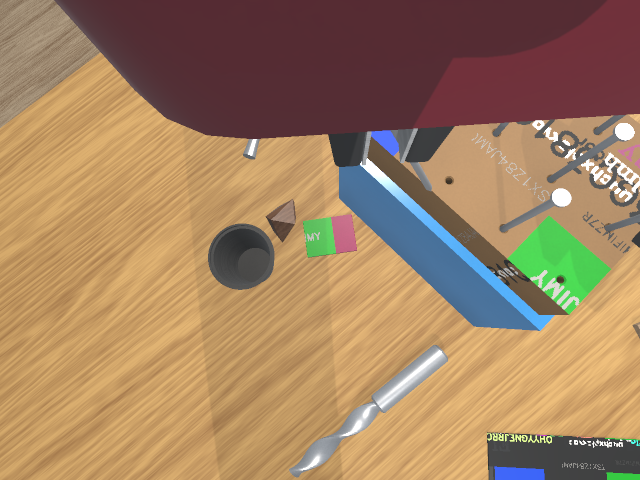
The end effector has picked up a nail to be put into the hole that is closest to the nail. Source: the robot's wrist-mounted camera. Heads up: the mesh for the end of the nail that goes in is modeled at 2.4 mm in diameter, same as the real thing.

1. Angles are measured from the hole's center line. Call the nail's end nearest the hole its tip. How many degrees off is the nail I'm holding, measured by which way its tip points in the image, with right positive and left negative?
24°
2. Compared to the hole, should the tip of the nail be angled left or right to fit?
Left.
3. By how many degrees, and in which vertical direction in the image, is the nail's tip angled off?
6° down
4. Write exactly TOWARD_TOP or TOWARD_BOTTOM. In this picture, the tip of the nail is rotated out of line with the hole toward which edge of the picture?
TOWARD_BOTTOM
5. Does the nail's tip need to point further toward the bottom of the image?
No
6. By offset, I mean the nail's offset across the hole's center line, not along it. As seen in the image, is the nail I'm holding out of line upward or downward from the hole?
downward
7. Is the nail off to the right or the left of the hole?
It's off to the left.
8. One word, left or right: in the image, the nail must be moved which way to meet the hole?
right
